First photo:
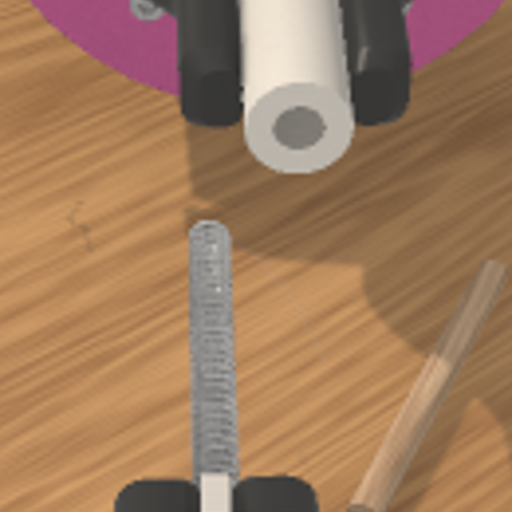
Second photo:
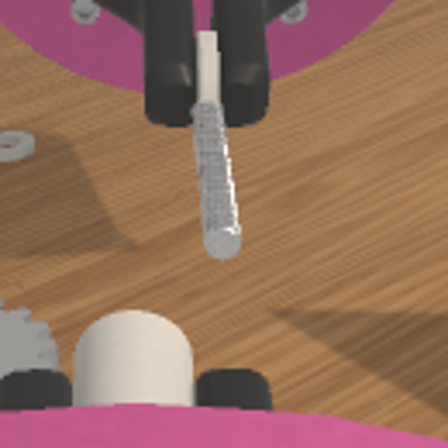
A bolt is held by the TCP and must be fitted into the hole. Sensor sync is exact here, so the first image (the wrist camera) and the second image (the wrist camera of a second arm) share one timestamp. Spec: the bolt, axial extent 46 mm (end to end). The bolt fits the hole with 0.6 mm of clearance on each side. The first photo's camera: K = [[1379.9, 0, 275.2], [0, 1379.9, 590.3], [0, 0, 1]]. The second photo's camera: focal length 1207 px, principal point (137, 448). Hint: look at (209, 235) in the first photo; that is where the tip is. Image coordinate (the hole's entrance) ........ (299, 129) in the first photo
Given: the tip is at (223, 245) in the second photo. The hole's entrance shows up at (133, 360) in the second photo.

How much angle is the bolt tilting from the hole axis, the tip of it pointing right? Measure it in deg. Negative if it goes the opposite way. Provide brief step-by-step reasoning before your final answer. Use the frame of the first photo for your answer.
Tip at (209, 235)
30 mm back along its center line: (216, 488)
If it were straight, that would be at (216, 488)
The difference has a component of 0.0 px right
At about 12.37 px/mm, that's 0.0 / 12.37 = 0.0 mm
Its back end leans asin(0.0 / 30) = 0° that way
So: 0

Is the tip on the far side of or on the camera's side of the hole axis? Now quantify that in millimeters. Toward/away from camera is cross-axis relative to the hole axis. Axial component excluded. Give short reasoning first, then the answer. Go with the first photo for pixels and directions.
The first photo: tip at (209, 235), hole at (299, 129)
The second photo: tip at (223, 245), hole at (133, 360)
Let g be the gap along the axis, d the offset away from the first photo's camera, and s the offset to the right in the first photo
s ≈ -9.3 mm
In the first photo it looks 8.5 mm out along the axis: 0.61 g + 0.79 d + 0.04 s = 8.5
In the second photo it looks 11.9 mm out along the axis: 0.58 g - 0.81 d + 0.04 s = 11.9
Solving: g = 17.7 mm, d = -2.5 mm
So: 2.5 mm to the camera's side

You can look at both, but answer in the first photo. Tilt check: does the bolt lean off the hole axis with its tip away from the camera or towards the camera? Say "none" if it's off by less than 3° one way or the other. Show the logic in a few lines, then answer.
Tip at (209, 235)
30 mm back along its center line: (216, 488)
If it were straight, that would be at (216, 488)
The difference has a component of 0.0 px towards the camera
At about 7.73 px/mm, that's 0.0 / 7.73 = 0.0 mm
Its back end leans asin(0.0 / 30) = 0° that way
So: none
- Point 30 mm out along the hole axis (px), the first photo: (317, 344)
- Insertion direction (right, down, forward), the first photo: [-0.05, -0.83, 0.56]
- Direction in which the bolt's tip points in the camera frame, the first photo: [-0.05, -0.83, 0.56]
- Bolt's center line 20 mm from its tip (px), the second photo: (212, 157)
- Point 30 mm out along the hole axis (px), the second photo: (132, 204)
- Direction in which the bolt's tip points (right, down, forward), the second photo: [0.01, 0.64, -0.77]
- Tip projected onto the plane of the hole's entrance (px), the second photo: (234, 342)
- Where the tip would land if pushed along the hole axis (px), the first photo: (205, 114)

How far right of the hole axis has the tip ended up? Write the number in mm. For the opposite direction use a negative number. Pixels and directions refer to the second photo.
9.5

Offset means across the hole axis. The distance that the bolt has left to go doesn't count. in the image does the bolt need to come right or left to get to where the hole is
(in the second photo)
left
